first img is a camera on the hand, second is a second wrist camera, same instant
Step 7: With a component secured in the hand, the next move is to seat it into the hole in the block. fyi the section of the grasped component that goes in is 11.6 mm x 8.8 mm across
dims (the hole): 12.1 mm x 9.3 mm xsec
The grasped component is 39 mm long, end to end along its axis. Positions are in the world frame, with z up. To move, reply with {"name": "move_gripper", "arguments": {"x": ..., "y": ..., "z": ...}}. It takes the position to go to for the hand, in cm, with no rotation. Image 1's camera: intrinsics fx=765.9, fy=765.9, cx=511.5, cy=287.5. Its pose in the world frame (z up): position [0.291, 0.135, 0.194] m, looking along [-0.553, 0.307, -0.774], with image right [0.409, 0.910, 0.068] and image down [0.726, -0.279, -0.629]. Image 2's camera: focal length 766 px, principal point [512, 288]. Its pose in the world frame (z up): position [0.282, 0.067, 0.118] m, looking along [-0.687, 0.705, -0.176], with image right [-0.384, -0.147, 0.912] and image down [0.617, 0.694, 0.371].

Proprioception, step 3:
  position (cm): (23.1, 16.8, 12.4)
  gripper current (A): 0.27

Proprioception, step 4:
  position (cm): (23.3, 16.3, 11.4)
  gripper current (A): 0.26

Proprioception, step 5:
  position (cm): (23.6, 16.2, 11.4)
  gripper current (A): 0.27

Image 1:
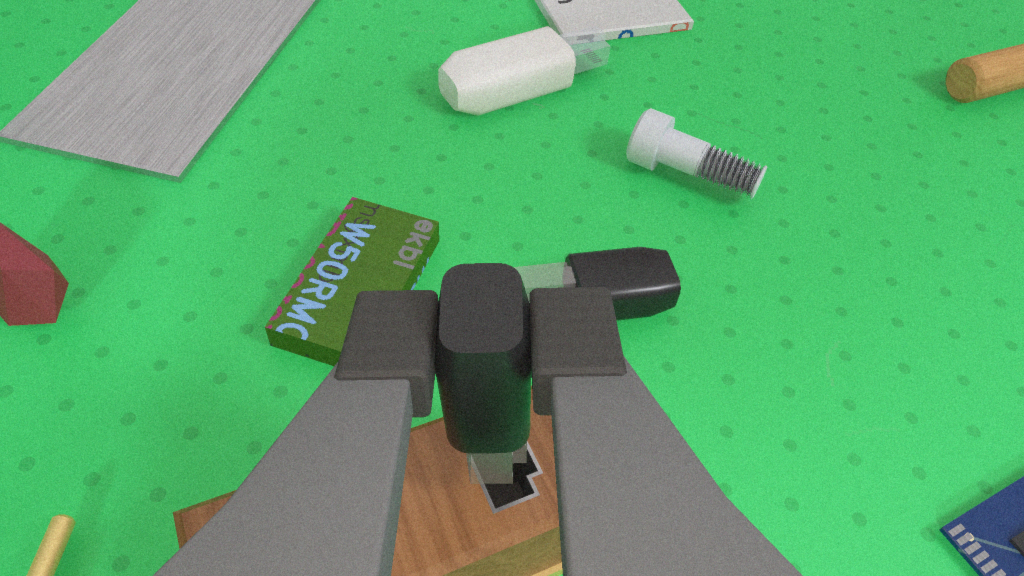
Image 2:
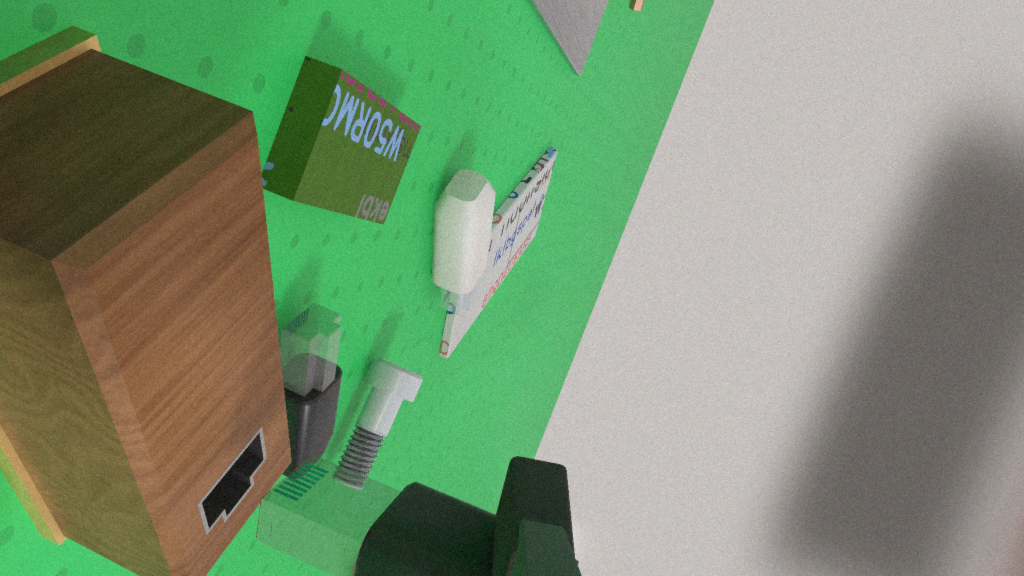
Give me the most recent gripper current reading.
0.27 A
